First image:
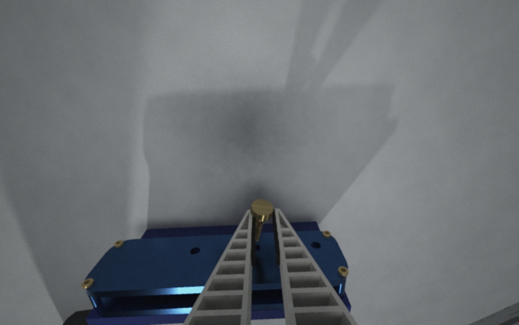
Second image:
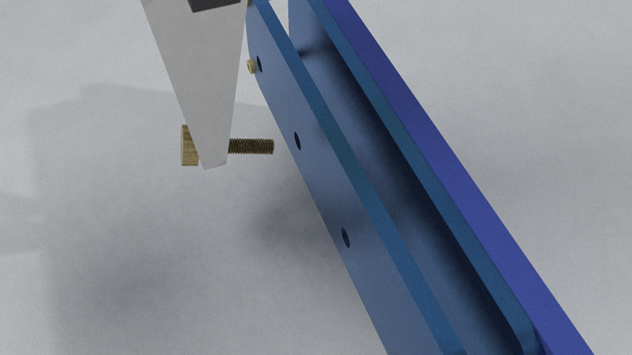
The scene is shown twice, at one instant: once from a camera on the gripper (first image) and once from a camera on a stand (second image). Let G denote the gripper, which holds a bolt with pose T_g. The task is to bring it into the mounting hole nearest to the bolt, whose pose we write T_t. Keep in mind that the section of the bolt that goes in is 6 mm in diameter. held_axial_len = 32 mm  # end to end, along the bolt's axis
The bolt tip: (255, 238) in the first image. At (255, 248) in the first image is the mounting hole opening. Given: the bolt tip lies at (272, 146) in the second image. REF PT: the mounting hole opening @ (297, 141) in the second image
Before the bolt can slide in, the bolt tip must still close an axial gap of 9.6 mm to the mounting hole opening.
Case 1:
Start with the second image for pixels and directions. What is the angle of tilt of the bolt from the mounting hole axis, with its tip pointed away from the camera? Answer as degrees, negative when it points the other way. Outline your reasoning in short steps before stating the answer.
If it were straight, the bolt would be seen about 80° from end-on
It's seen about 78° from end-on
Its tail end leans 80 - 78 = 2° nearer to the camera, so its tip points further from the camera
Final answer: 2
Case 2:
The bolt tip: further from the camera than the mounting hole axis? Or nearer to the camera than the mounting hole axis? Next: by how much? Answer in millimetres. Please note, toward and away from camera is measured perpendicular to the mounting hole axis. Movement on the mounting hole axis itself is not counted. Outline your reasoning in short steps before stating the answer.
The second image: tip at (272, 146), mounting hole at (297, 141)
The first image: tip at (255, 238), mounting hole at (255, 248)
Let g be the gap along the axis, d the offset away from the second image's camera, and s the offset downward in the second image
s ≈ -0.5 mm
In the second image it looks 9.2 mm out along the axis: 0.97 g + 0.22 d = 9.2
In the first image it looks 0.1 mm across the axis (right is positive): 0.66 d - 0.75 s = 0.1
Solving: g = 9.6 mm, d = -0.4 mm
Final answer: 0.4 mm nearer
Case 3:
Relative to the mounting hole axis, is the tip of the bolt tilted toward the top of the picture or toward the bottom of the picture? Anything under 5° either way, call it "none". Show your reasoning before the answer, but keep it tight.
Tip at (272, 146)
30 mm back along its center line: (188, 145)
If it were straight, that would be at (191, 170)
The difference has a component of 24.6 px toward the top of the picture
At about 2.87 px/mm, that's 24.6 / 2.87 = 8.6 mm
Its tail end leans asin(8.6 / 30) = 17° that way, so its tip points toward the bottom of the picture
Final answer: down
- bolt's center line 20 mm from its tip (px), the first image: (259, 219)
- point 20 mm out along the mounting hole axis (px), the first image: (254, 225)
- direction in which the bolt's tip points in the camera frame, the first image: [-0.16, 0.81, 0.57]
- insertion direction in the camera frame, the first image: [0.04, 0.92, 0.38]
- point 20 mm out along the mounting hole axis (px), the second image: (245, 156)
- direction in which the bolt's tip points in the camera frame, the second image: [0.96, 0.00, 0.29]
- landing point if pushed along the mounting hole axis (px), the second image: (297, 139)
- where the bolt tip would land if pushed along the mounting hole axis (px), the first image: (255, 248)
